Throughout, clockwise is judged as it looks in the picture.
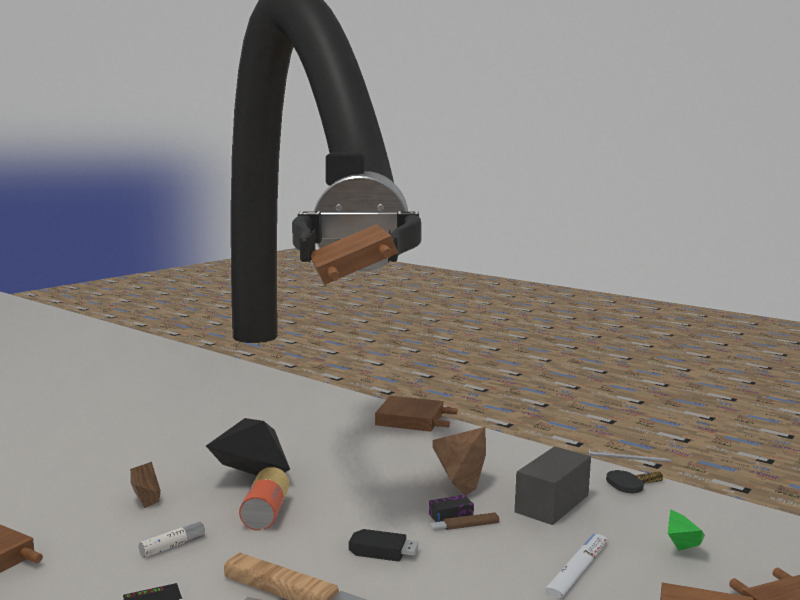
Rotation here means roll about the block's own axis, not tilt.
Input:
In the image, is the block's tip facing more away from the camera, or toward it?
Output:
Toward
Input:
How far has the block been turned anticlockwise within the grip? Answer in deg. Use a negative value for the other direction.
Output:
21
